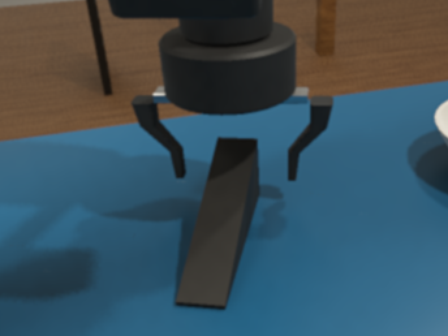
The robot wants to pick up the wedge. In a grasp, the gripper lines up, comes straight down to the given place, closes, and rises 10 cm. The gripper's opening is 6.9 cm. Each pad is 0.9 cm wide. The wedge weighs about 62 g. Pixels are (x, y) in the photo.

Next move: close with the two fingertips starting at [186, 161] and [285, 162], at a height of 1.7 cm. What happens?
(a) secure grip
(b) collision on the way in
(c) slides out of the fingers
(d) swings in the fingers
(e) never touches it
e
